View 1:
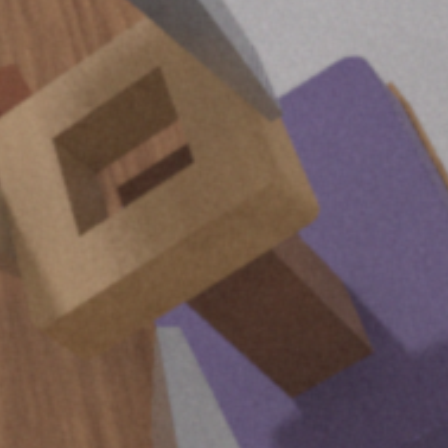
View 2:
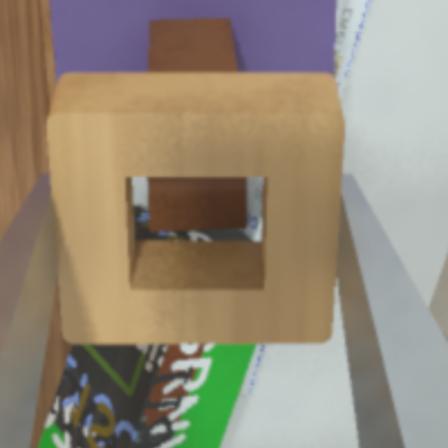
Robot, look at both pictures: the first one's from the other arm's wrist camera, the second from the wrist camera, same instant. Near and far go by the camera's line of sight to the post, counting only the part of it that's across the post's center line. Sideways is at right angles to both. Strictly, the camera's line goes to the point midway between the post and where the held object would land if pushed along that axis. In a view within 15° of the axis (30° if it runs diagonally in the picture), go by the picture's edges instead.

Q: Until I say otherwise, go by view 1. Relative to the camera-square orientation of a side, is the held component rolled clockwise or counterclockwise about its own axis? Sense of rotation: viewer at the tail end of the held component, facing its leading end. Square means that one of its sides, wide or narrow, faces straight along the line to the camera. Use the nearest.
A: Clockwise
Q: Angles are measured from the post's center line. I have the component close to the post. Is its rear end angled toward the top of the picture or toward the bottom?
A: Bottom
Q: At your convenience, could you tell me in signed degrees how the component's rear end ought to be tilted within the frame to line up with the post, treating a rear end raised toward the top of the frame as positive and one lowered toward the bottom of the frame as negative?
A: +3°
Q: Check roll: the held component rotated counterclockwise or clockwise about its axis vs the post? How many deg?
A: 1 degree clockwise
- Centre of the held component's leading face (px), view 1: (164, 187)
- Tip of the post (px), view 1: (171, 197)
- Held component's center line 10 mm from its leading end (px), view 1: (131, 159)
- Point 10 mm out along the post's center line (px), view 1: (140, 166)
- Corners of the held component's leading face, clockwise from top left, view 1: (30, 162), (239, 20), (324, 216), (83, 366)
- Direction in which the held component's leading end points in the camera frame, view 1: [0.60, 0.52, 0.61]
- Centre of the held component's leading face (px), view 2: (197, 188)
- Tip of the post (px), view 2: (197, 188)
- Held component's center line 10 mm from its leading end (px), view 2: (196, 222)
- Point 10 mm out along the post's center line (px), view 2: (199, 221)
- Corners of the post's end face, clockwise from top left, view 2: (145, 146), (247, 143), (248, 228), (149, 231)
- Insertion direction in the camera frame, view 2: [-0.04, -0.39, 0.92]
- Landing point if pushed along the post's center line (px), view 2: (197, 182)
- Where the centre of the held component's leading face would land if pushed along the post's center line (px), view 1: (169, 192)
